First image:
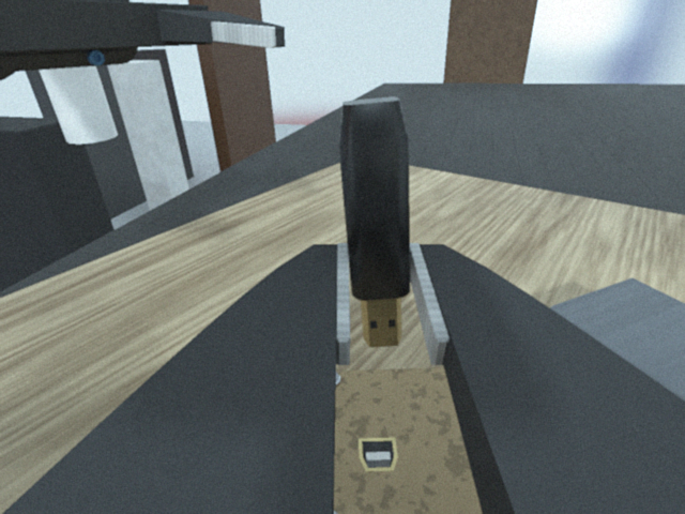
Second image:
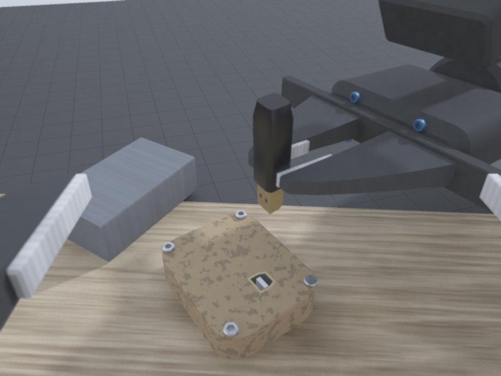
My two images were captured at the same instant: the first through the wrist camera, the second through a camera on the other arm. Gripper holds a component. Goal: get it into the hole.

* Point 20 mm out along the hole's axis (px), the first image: [379, 402]
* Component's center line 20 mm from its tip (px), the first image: [377, 248]

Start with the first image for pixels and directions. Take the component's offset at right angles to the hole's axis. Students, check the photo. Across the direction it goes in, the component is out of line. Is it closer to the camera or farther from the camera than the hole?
Closer

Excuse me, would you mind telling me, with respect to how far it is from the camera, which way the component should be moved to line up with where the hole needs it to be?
Farther from the camera

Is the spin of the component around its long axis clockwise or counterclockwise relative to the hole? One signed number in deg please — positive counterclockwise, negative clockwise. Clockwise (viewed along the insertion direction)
-0.3

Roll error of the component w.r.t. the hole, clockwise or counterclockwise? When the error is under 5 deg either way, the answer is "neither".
neither
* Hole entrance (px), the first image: [378, 454]
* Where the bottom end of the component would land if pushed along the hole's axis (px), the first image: [379, 463]
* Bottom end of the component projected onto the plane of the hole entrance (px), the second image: [266, 278]
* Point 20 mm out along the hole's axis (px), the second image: [263, 249]
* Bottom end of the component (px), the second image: [270, 204]

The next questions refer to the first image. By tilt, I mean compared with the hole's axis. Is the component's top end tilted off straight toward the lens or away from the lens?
Away from the lens, 3.8 degrees.

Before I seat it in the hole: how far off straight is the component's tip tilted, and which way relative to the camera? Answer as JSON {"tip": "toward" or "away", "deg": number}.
{"tip": "toward", "deg": 3.8}

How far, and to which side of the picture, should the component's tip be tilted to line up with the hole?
3.5° to the left

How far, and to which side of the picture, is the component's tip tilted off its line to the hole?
3.5° to the right
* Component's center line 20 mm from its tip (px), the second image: [271, 164]
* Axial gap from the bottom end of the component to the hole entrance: 43.3 mm
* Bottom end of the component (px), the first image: [382, 336]
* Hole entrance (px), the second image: [262, 281]

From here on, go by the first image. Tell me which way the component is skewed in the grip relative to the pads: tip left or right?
Right
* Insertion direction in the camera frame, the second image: [-0.01, 0.80, 0.60]

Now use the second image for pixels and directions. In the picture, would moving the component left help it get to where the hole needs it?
Yes

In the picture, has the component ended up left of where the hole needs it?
No
